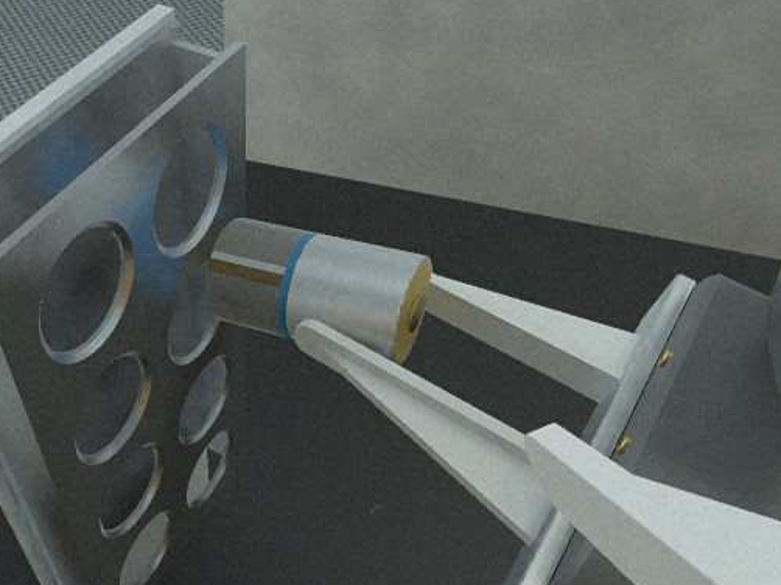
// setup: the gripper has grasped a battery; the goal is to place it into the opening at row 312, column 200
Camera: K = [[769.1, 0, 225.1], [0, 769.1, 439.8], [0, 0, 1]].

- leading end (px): (231, 269)
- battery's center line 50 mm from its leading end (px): (377, 304)
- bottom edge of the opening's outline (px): (181, 359)
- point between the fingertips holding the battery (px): (329, 291)
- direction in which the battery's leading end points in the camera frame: [-0.87, -0.30, 0.39]
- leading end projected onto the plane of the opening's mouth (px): (219, 264)
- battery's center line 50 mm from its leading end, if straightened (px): (371, 326)
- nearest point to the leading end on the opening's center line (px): (211, 317)
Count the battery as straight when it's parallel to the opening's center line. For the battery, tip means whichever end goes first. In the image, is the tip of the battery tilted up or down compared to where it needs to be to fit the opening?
down
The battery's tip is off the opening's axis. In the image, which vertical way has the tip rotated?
Down
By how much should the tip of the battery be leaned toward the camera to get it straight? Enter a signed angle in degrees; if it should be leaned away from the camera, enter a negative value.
3°
